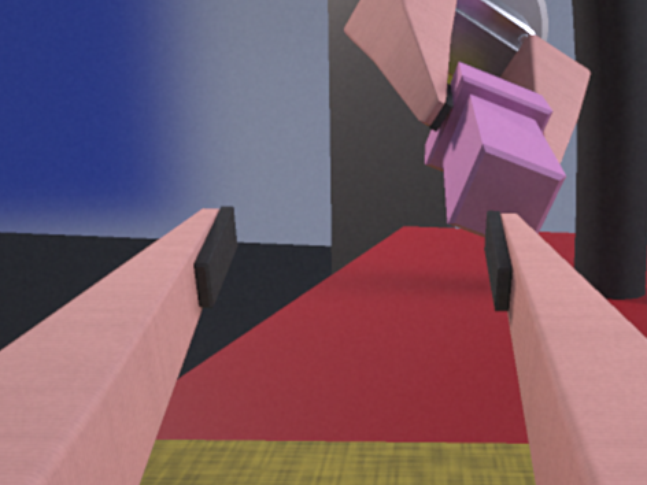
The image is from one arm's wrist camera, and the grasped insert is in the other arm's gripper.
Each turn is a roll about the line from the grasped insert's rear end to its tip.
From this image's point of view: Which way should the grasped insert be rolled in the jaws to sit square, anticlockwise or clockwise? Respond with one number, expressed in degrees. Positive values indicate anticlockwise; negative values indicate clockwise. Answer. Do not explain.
-10

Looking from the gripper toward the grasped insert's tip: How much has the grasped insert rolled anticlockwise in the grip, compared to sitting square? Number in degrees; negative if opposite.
-10
